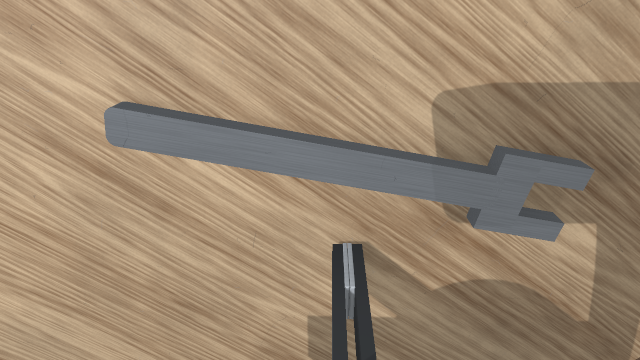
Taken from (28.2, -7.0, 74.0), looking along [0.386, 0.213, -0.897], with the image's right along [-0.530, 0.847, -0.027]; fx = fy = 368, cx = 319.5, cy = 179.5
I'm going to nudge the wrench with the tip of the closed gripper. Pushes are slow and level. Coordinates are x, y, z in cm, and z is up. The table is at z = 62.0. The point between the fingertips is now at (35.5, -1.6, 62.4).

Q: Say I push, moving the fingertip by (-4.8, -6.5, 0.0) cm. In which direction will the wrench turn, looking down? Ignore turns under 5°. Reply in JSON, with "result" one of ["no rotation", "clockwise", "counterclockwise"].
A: {"result": "clockwise"}
